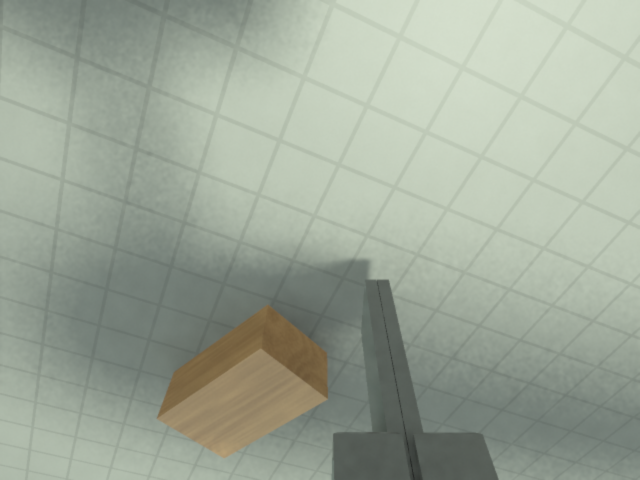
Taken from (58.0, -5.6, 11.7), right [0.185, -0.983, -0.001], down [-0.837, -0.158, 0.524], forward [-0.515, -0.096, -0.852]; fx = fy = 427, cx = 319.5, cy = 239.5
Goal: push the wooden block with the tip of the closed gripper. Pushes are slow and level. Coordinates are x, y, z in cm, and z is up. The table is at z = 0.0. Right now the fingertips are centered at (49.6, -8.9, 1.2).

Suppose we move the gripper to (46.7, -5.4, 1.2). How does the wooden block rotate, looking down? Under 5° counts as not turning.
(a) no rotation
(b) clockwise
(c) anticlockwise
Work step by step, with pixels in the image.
The push goes from (374, 305) to (254, 354).
In the image, it goes mostly left.
The center of mass is at (245, 384).
The push's line passes above the center of mass.
Pushing left, above the center of mass, turns it counterclockwise.
Answer: c
